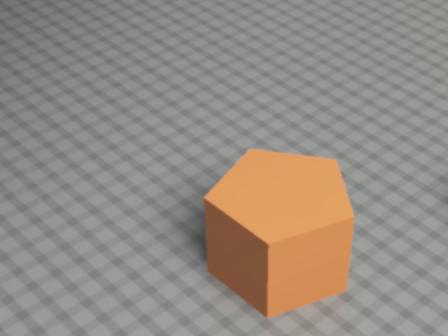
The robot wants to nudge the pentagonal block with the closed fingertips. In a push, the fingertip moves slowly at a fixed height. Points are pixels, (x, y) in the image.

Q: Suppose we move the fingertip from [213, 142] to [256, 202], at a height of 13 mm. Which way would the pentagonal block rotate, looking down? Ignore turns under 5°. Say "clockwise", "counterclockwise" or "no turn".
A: no turn
